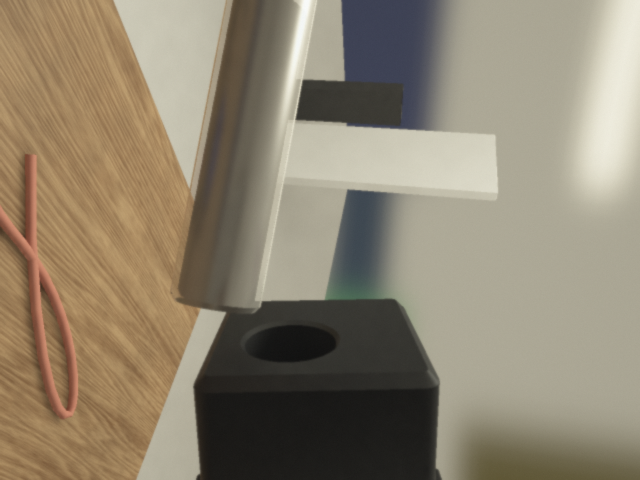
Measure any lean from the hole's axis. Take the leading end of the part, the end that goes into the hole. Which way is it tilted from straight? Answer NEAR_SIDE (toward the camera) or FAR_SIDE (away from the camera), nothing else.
NEAR_SIDE
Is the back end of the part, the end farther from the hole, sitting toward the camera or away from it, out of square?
Away from it
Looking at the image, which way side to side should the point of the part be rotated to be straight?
Right
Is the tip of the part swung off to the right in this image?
No.
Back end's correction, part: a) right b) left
b
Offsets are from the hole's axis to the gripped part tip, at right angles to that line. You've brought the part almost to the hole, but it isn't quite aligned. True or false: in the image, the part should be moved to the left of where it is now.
False
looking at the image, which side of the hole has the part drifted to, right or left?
left
